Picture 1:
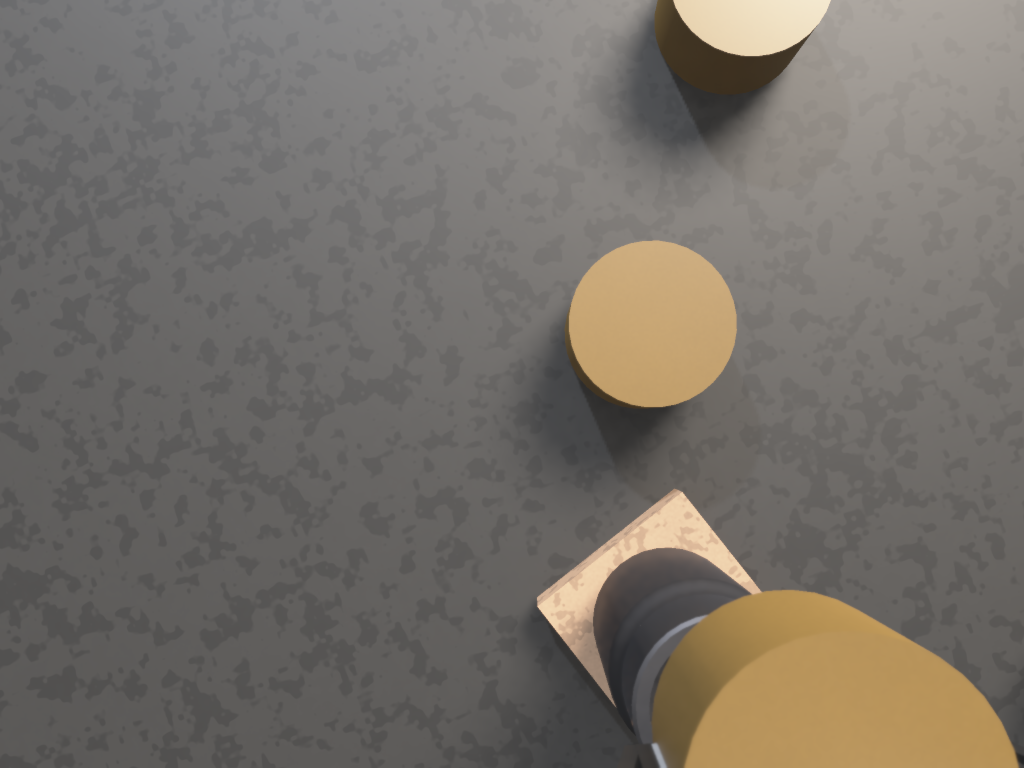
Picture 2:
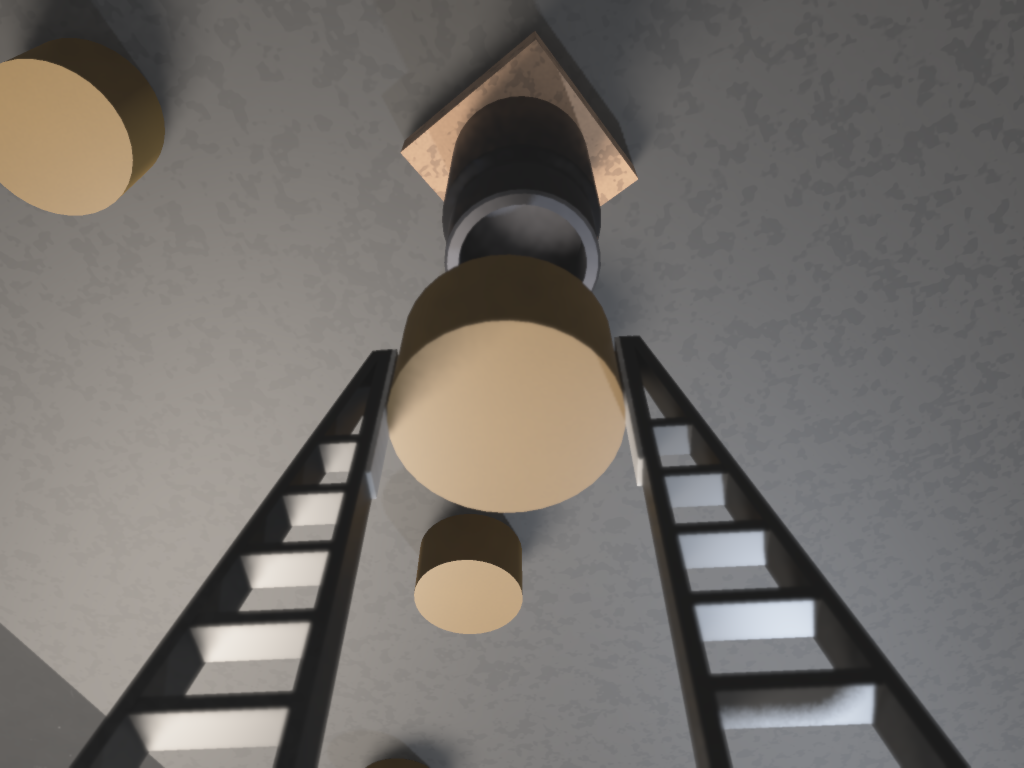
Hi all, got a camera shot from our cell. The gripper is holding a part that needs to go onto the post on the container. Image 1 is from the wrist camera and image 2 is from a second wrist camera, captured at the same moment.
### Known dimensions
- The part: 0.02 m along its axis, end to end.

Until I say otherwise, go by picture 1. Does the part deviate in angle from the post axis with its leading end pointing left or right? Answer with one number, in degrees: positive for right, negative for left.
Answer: 0.0

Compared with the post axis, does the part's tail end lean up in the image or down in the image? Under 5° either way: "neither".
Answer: neither

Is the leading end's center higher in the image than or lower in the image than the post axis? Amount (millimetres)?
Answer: 5 mm higher
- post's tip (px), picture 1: (727, 709)
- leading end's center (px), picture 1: (787, 726)
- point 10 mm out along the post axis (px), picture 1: (745, 735)
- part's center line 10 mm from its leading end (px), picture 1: (816, 760)
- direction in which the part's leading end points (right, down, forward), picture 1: [0.02, 0.04, 1.00]
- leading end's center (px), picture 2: (507, 349)
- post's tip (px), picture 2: (522, 265)
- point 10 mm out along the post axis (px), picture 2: (523, 292)
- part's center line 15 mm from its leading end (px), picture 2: (506, 403)
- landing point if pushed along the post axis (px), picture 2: (507, 290)
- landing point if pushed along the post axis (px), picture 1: (744, 675)
